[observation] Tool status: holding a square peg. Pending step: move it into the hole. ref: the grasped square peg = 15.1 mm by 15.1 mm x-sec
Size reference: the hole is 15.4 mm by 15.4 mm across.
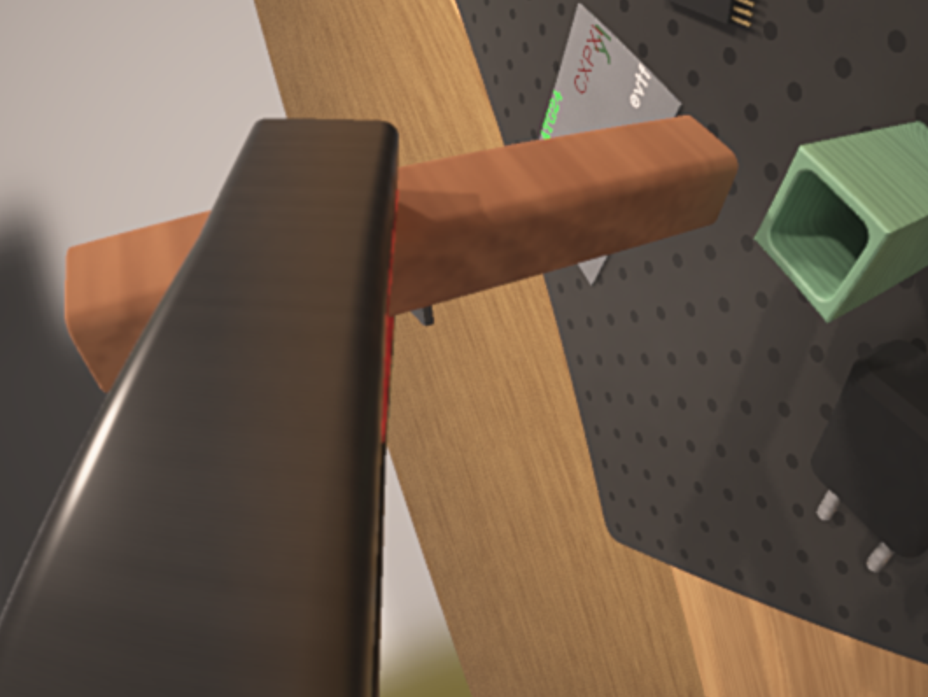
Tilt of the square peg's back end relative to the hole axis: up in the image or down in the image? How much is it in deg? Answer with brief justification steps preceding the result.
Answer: Tip at (700, 169)
50 mm back along its center line: (434, 231)
If it were straight, that would be at (434, 231)
The difference has a component of 0.0 px down in the image
At about 7.32 px/mm, that's 0.0 / 7.32 = 0.0 mm
Its back end leans asin(0.0 / 50) = 0° that way
Answer: 0 degrees
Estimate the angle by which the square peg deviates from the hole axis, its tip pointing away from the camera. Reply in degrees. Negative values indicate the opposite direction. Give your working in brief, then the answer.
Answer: Tip at (700, 169)
50 mm back along its center line: (434, 231)
If it were straight, that would be at (434, 231)
The difference has a component of 0.0 px away from the camera
At about 2.5 px/mm, that's 0.0 / 2.5 = 0.0 mm
Its back end leans asin(0.0 / 50) = 0° that way
Answer: 0
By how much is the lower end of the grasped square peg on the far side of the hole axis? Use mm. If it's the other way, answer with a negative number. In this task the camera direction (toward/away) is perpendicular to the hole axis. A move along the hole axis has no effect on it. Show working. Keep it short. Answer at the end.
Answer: Tip at (700, 169), hole at (815, 236)
Gap along the axis ≈ 1.3 mm
Pushed straight in, it lands at (705, 168)
Its miss has a component of 88.3 px away from the camera
Scale that way ≈ 4.43 px/mm
Offset = 88.3 / 4.43 = 19.9 mm
Answer: 19.9
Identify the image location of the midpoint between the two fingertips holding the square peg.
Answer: (332, 241)
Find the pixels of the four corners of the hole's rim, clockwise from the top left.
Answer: (802, 163), (874, 233), (824, 307), (764, 238)
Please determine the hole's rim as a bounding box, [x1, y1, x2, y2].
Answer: [764, 163, 874, 307]
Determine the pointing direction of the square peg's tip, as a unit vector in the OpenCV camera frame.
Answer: [0.94, -0.25, 0.25]
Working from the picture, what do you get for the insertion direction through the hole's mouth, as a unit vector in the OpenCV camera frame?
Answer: [0.94, -0.25, 0.25]
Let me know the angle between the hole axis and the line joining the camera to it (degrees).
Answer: 37 degrees
